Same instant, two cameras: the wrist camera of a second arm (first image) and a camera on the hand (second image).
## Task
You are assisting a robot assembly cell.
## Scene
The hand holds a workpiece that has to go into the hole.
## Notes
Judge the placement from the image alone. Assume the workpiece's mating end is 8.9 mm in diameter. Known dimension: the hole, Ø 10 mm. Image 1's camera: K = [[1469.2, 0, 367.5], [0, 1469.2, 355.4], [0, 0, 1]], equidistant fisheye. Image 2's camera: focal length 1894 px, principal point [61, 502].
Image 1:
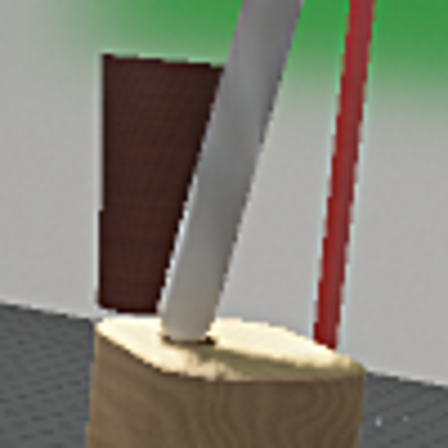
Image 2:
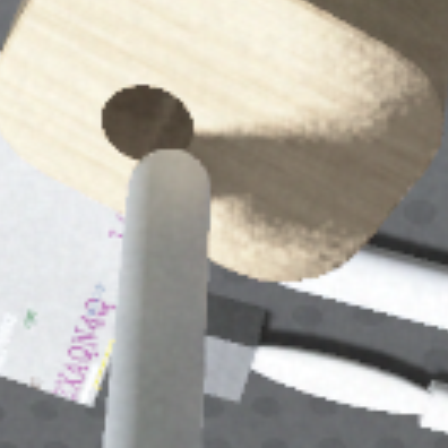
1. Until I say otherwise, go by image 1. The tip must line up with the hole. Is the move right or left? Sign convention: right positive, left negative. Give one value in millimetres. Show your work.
Tip at [179, 342], hole at [188, 338]
Gap along the axis ≈ 0.3 mm
Pushed straight in, it lands at [179, 343]
Its miss has a component of 8.7 px left
Scale that way ≈ 6.36 px/mm
Offset = 8.7 / 6.36 = 1.4 mm
Answer: 1.4
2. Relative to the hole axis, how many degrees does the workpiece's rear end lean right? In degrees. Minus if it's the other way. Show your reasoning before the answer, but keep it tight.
Tip at [179, 342]
50 mm back along its center line: [265, 28]
If it were straight, that would be at [211, 18]
The difference has a component of 54.9 px right
At about 6.61 px/mm, that's 54.9 / 6.61 = 8.3 mm
Its rear end leans asin(8.3 / 50) = 10° that way, so its tip points left
Answer: 10
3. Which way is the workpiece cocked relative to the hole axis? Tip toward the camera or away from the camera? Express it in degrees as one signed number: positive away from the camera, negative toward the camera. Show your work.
If it were straight, the workpiece would be seen about 79° from end-on
It's seen about 78° from end-on
Its rear end leans 79 - 78 = 1° toward the camera, so its tip points away from the camera
Answer: 1
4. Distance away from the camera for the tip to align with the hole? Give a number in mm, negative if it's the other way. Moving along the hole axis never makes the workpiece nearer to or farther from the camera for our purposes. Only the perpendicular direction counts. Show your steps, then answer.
Image 1: tip at [179, 342], hole at [188, 338]
Image 2: tip at [170, 168], hole at [147, 124]
Let g be the gap along the axis, d the offset away from image 1's camera, and s the offset to the right in image 1
s ≈ -1.4 mm
In image 1 it looks -0.7 mm out along the axis: 0.98 g + 0.18 d = -0.7
In image 2 it looks 3.8 mm across the axis (right is positive): -0.81 d + 0.59 s = 3.8
Solving: g = 0.3 mm, d = -5.7 mm
Answer: 5.7
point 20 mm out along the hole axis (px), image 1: [200, 213]
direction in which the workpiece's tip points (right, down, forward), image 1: [-0.28, 0.94, 0.18]
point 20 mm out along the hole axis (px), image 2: [109, 245]
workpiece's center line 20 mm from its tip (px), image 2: [163, 278]
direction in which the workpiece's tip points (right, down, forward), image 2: [0.08, -0.68, 0.73]
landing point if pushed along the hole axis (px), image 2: [170, 167]
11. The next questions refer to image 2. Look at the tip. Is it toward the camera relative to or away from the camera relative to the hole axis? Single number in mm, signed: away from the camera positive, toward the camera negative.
4.5
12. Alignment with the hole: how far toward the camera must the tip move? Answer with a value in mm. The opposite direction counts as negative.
4.5
